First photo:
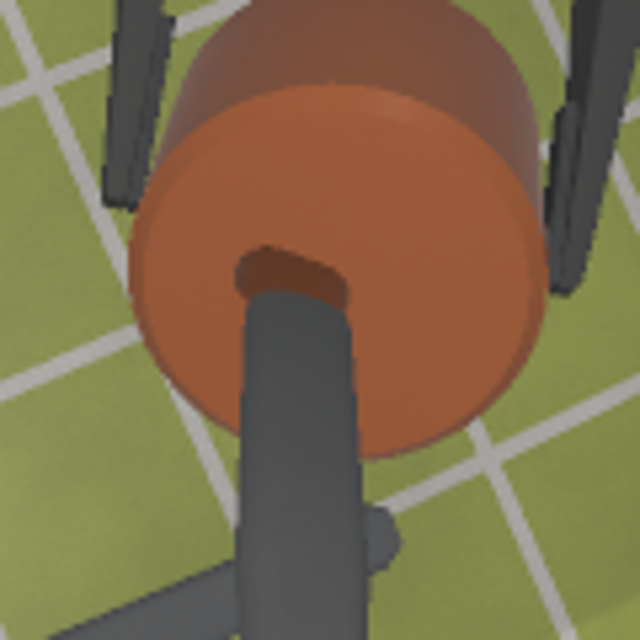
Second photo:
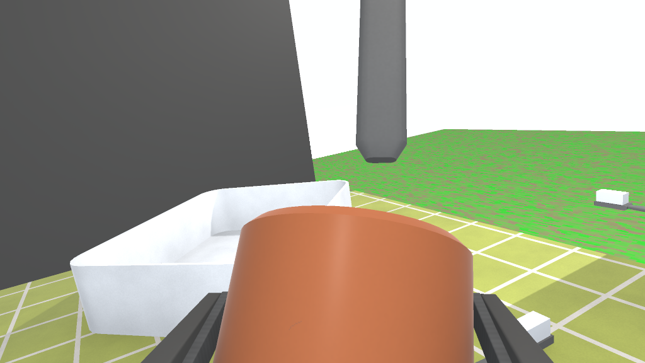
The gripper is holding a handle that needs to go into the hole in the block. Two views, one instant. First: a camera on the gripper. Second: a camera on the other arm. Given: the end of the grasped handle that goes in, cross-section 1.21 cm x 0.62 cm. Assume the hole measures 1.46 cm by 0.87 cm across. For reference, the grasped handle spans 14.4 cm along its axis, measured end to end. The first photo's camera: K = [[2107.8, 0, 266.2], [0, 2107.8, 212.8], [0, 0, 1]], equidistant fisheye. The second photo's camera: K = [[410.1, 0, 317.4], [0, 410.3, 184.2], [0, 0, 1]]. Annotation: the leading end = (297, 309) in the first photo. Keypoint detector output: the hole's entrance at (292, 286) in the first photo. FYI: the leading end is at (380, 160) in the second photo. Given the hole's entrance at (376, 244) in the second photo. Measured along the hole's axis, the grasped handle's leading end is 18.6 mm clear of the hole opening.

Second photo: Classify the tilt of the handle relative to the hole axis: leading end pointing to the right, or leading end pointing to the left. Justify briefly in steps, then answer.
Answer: Leading end at (380, 160)
30 mm back along its center line: (382, 51)
If it were straight, that would be at (389, 58)
The difference has a component of 7.8 px to the left
At about 3.88 px/mm, that's 7.8 / 3.88 = 2.0 mm
Its back end leans asin(2.0 / 30) = 4° that way, so its leading end points to the right
Answer: right

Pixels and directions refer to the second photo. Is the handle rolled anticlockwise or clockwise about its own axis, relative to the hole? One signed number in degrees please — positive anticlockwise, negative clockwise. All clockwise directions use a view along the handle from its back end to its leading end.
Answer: 4

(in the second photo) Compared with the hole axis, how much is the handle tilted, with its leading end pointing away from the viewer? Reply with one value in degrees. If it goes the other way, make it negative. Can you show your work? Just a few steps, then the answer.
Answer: Leading end at (380, 160)
30 mm back along its center line: (382, 51)
If it were straight, that would be at (389, 58)
The difference has a component of 6.7 px toward the viewer
At about 2.62 px/mm, that's 6.7 / 2.62 = 2.6 mm
Its back end leans asin(2.6 / 30) = 5° that way, so its leading end points away from the viewer
Answer: 5

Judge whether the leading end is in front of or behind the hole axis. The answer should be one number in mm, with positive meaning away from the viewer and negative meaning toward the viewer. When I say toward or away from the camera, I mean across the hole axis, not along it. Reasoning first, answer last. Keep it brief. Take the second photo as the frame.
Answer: The second photo: leading end at (380, 160), hole at (376, 244)
The first photo: leading end at (297, 309), hole at (292, 286)
Let g be the gap along the axis, d the offset away from the second photo's camera, and s the offset to the right in the second photo
s ≈ -0.6 mm
In the second photo it looks 19.8 mm out along the axis: 0.97 g - 0.26 d = 19.8
In the first photo it looks 2.4 mm out along the axis: 0.45 g + 0.89 d - 0.05 s = 2.4
Solving: g = 18.6 mm, d = -6.7 mm
Answer: -6.7

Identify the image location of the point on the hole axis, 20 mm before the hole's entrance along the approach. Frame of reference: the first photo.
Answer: (278, 365)

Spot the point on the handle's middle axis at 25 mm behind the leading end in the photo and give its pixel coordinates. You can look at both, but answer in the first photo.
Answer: (299, 406)

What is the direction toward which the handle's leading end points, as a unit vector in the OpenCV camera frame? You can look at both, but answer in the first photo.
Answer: [0.01, -0.35, 0.94]

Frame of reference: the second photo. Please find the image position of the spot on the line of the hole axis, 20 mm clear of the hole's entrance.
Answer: (382, 167)

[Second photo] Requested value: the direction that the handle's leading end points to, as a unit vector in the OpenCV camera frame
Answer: [-0.06, 0.95, -0.31]

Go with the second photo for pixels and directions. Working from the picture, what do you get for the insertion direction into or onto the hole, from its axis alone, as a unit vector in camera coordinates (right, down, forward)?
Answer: [-0.13, 0.92, -0.38]

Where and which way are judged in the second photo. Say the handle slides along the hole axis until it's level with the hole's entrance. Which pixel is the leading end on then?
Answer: (374, 236)

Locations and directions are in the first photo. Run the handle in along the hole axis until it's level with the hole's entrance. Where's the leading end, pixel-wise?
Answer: (309, 238)
